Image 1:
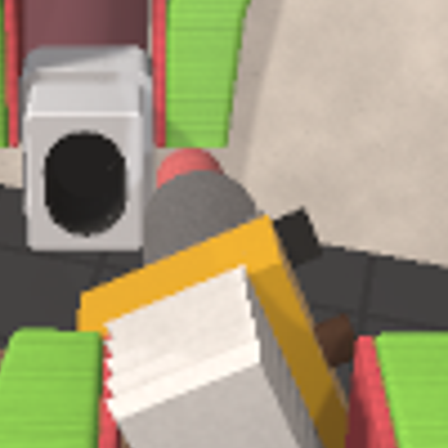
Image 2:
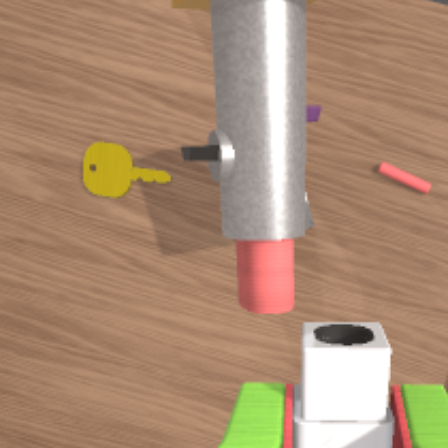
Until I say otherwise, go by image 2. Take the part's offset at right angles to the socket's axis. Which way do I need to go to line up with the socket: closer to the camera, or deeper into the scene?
Deeper into the scene.

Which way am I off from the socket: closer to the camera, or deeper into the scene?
Closer to the camera.

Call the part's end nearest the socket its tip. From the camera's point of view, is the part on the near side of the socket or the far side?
The near side.

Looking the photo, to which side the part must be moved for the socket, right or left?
Right

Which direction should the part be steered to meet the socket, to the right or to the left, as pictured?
It should be steered to the right.

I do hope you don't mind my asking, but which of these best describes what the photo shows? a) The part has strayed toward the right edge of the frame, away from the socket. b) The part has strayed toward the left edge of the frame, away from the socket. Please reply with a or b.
b
